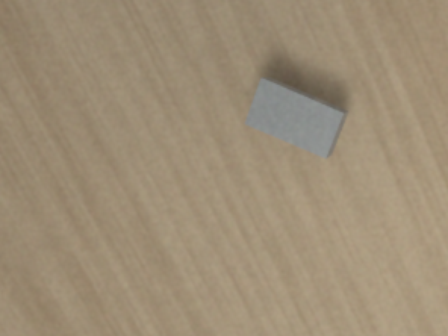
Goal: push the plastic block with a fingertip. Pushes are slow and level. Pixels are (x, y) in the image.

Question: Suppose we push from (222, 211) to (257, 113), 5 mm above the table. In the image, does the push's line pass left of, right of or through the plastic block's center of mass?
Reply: Left of it

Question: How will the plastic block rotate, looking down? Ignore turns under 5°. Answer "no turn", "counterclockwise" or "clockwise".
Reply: clockwise
